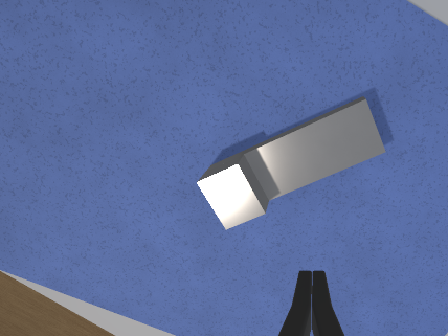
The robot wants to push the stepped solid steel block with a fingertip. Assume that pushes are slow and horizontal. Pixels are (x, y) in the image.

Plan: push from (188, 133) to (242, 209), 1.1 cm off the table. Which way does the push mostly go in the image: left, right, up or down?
down

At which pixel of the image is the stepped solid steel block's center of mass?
(277, 168)

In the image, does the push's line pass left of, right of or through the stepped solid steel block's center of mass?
Left of it

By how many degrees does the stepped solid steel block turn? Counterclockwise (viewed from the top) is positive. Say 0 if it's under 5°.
35
